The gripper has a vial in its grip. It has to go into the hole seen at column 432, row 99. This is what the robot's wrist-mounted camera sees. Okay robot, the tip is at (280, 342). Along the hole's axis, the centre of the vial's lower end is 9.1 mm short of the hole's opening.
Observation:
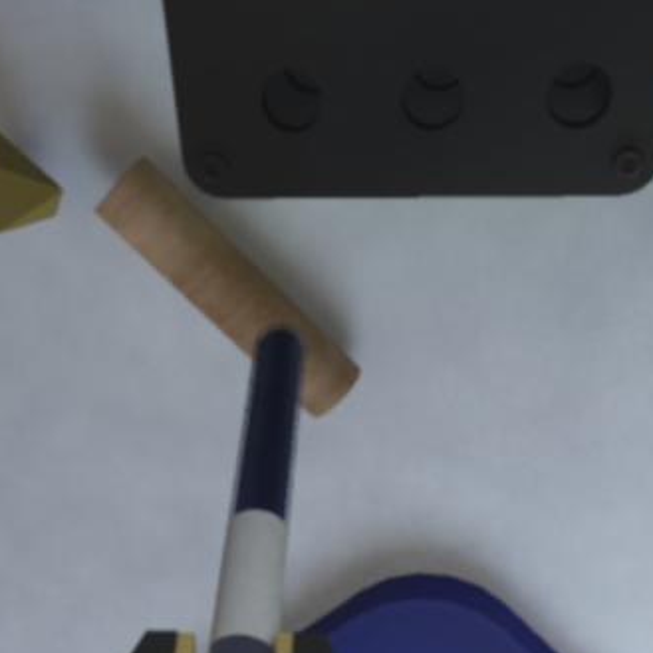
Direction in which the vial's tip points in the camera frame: [0.06, -0.74, 0.68]
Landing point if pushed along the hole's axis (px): (289, 318)
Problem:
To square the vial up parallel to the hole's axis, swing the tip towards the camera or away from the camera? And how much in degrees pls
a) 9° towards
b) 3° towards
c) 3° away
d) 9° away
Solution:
d
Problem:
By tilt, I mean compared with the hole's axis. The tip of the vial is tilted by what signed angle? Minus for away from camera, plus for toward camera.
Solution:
+9°
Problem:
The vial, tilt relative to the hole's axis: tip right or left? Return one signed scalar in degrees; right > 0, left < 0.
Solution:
-7
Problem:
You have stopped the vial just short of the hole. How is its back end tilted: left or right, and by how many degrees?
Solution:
Right, 7°
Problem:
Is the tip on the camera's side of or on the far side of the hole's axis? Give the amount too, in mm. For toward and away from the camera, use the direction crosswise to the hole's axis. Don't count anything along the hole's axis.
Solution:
Far side, 42.3 mm
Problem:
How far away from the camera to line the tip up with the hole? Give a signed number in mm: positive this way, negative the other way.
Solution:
-42.3
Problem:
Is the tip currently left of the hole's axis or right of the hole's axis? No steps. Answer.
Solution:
Left
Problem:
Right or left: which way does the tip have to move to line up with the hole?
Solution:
Right
